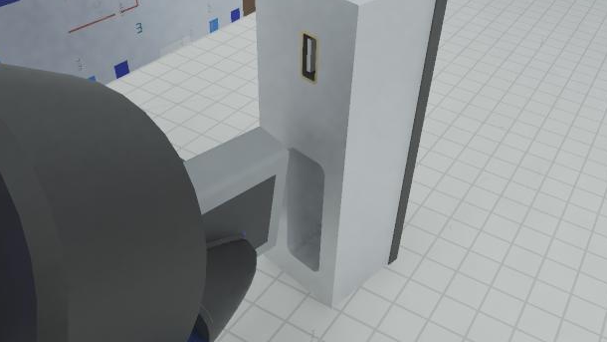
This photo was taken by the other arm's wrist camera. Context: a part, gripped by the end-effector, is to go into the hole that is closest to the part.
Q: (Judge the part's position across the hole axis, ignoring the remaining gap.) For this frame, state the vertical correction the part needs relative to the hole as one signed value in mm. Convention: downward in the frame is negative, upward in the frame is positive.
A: -13.0 mm
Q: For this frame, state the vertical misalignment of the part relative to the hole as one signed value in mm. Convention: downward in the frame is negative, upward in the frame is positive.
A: +13.0 mm
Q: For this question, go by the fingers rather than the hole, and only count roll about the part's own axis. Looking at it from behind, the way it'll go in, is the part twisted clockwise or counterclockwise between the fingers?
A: counterclockwise
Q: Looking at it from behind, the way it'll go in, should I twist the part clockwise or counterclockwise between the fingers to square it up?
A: clockwise
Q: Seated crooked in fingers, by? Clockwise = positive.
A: -19°
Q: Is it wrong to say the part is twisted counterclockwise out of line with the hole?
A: Yes
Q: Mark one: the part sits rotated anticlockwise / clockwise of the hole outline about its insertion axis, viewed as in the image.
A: clockwise
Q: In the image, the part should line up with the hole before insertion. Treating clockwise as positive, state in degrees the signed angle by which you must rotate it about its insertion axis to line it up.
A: -9°
